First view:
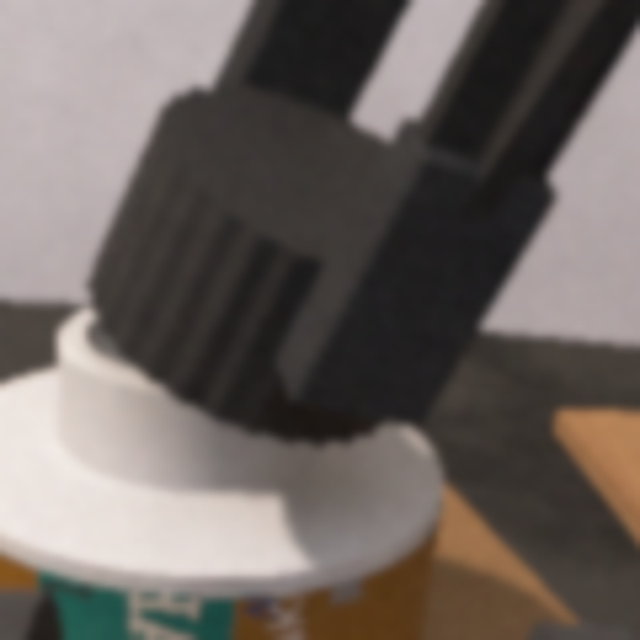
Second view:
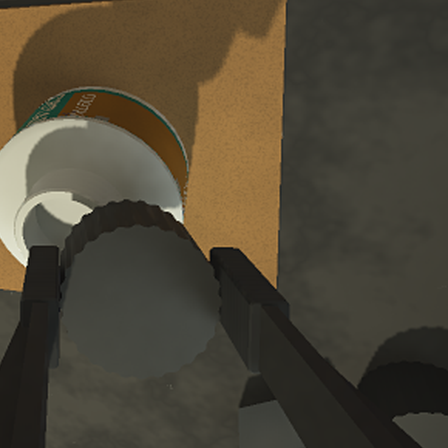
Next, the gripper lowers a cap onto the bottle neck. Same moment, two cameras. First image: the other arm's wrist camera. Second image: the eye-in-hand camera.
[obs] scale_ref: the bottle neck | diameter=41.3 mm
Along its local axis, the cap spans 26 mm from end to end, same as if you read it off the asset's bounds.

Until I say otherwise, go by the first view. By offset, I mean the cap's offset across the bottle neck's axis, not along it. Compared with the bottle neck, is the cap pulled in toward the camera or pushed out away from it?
Pulled in

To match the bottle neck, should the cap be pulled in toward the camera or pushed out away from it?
Pushed out

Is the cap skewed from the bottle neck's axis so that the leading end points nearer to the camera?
no

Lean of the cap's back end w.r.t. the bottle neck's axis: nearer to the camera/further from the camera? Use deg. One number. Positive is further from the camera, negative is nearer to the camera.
-11

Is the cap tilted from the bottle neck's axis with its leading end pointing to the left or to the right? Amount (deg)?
19 deg left

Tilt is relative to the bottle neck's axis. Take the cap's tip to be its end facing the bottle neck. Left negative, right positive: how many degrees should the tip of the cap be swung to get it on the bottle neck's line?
19°

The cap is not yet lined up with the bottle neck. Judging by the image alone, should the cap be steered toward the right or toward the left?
Toward the left

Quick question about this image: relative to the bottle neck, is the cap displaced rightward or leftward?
It's displaced rightward.
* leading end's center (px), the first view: (244, 336)
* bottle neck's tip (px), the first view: (197, 337)
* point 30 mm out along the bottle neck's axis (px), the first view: (211, 144)
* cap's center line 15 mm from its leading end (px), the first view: (288, 248)
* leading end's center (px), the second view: (128, 266)
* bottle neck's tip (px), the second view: (66, 239)
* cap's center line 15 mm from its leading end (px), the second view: (134, 285)
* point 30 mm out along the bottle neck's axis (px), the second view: (41, 294)
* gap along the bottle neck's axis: 9.4 mm
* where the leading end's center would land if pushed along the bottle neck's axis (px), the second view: (132, 249)
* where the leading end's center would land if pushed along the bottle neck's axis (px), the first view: (239, 399)
